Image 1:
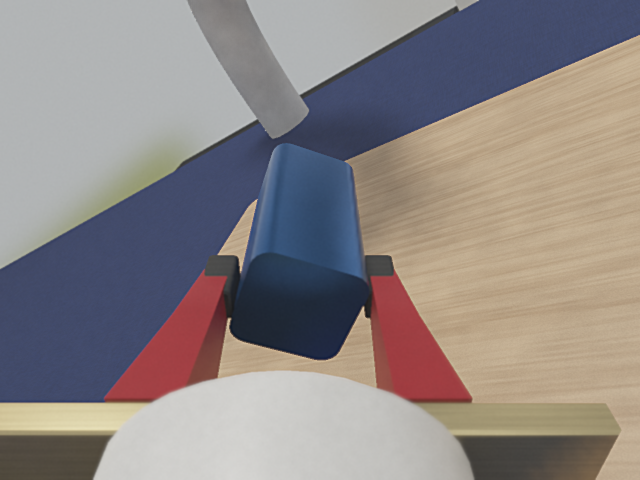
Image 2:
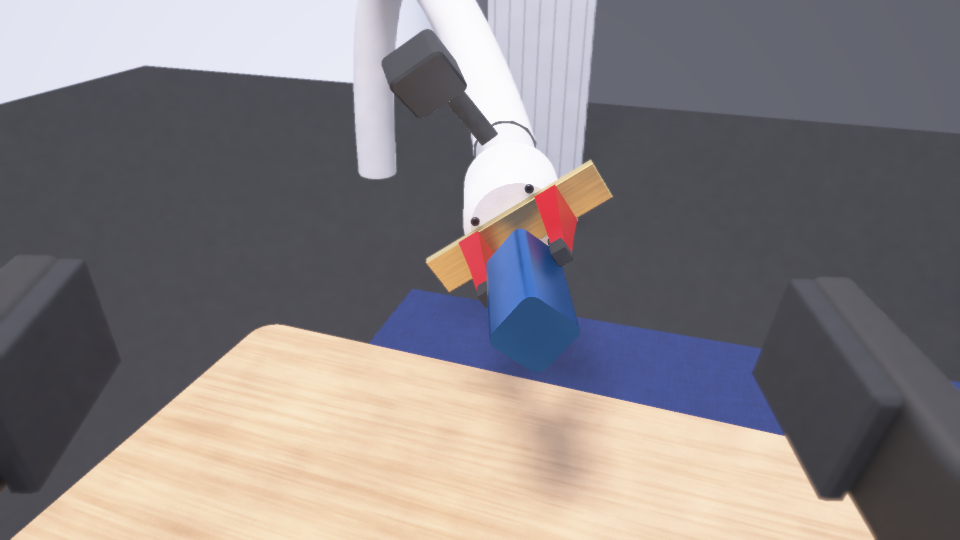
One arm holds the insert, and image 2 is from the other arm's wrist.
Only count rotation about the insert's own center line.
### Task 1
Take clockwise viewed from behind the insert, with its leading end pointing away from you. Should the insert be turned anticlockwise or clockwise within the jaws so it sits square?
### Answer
Anticlockwise
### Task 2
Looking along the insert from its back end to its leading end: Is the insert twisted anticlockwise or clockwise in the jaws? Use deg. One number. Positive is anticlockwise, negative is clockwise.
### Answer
-20
